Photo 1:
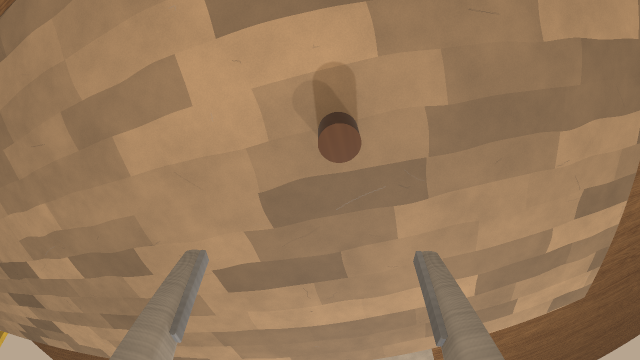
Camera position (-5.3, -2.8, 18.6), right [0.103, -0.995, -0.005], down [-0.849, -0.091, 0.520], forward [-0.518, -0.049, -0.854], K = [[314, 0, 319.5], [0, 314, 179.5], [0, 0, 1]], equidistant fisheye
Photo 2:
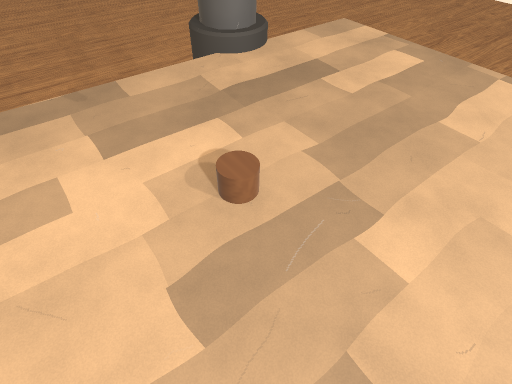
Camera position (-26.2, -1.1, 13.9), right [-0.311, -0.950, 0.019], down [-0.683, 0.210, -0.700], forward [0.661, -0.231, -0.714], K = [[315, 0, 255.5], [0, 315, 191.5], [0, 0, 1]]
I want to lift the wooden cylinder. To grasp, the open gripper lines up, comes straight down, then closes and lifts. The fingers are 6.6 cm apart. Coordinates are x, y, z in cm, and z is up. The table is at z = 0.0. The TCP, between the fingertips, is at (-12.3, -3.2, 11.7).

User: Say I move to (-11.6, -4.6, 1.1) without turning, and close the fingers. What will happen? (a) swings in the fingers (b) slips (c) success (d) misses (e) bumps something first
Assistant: b

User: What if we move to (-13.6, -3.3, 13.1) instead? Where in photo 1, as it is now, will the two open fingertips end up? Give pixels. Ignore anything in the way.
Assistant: (207, 313) and (414, 315)

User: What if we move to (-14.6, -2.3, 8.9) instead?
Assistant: (212, 244) and (363, 247)

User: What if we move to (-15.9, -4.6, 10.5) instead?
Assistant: (259, 298) and (414, 296)

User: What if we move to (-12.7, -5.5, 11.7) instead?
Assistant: (277, 271) and (470, 265)

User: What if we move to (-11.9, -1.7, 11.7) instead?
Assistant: (164, 240) and (371, 245)

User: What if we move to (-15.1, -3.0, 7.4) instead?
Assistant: (235, 232) and (372, 233)

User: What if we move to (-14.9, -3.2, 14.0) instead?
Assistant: (203, 352) and (402, 357)
